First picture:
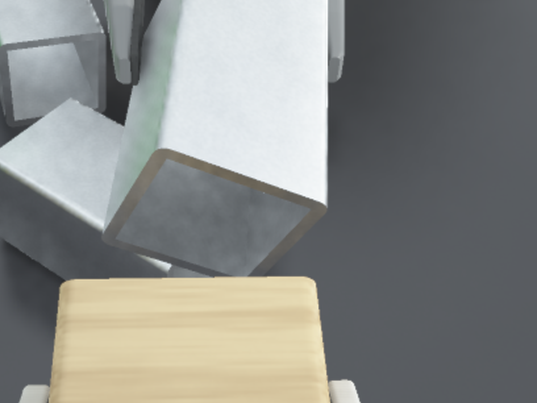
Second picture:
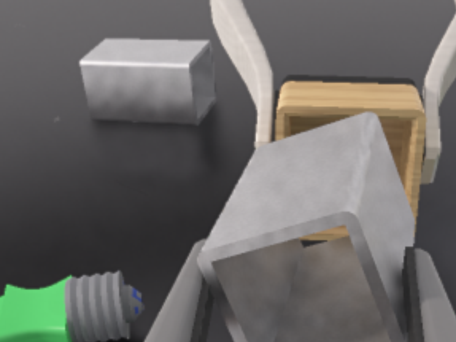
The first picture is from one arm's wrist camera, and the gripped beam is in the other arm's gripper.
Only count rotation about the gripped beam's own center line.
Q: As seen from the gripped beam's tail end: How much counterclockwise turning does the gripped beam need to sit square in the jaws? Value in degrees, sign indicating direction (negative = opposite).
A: -23
